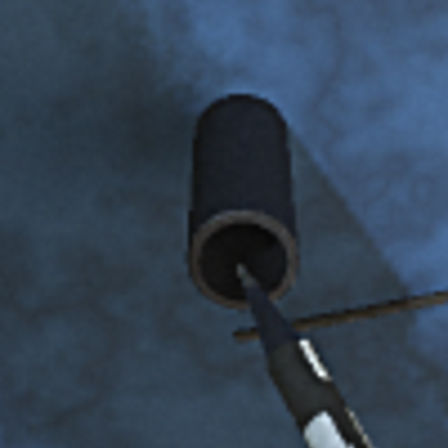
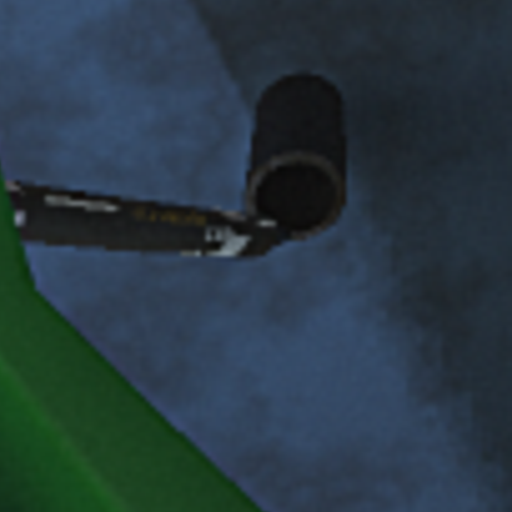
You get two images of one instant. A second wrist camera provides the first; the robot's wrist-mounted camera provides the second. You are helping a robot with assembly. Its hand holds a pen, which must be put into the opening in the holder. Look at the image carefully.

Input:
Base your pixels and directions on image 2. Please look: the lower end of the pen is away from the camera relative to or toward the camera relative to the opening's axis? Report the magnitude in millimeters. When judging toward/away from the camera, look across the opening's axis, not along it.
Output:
away, 4 mm
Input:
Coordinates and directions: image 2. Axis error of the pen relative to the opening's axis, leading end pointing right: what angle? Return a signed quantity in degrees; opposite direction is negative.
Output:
19.0
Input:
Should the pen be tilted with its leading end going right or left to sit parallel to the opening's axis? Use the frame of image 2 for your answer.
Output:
left
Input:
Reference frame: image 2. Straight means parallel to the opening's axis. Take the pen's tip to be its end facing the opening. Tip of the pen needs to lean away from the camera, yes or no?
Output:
No
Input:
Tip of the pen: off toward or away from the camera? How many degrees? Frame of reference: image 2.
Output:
Away, 24.8°
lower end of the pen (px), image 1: (239, 267)
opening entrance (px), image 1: (243, 262)
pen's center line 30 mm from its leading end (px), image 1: (327, 424)
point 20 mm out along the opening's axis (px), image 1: (244, 329)
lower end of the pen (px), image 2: (291, 238)
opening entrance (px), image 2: (294, 198)
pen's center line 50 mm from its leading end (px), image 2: (175, 229)
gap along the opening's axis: 9 mm
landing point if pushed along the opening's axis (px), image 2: (293, 219)
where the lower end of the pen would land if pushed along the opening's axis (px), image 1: (239, 239)
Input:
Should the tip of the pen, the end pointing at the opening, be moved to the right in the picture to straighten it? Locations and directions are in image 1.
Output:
Yes
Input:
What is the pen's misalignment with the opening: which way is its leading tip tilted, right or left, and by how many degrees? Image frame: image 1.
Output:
Left, 22.1 degrees
